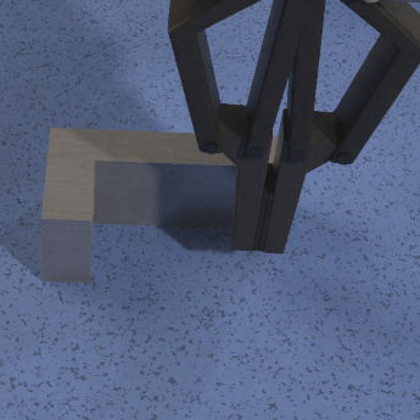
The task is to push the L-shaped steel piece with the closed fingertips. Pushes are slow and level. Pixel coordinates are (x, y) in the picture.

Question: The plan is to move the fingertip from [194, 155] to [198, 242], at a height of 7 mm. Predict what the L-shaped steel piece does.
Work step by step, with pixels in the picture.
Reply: In the picture, it goes mostly down.
The center of mass is at [145, 189]. Projected to the push's height, it's at [144, 208].
The push's line passes right of the center of mass.
Pushing down, right of the center of mass, turns it clockwise.
Answer: It slides, and turns clockwise by about 40° (seen from above).
